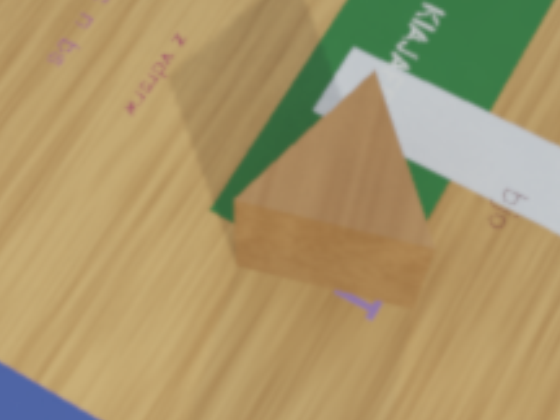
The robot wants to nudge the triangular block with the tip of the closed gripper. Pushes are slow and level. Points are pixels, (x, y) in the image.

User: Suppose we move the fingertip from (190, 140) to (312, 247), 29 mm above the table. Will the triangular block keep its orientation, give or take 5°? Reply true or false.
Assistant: false
